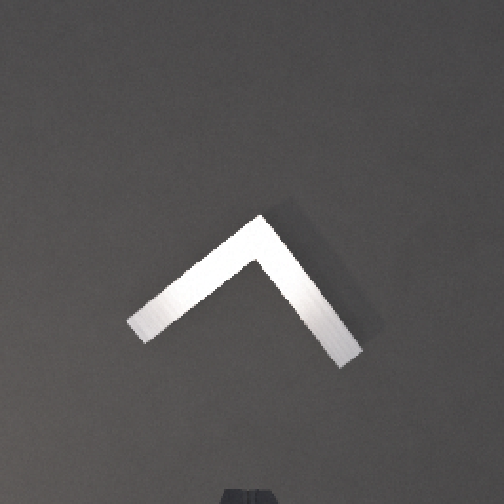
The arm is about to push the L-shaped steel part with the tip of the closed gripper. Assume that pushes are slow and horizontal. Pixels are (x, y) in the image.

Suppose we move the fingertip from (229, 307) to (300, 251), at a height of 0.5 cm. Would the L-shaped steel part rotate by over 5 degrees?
No.
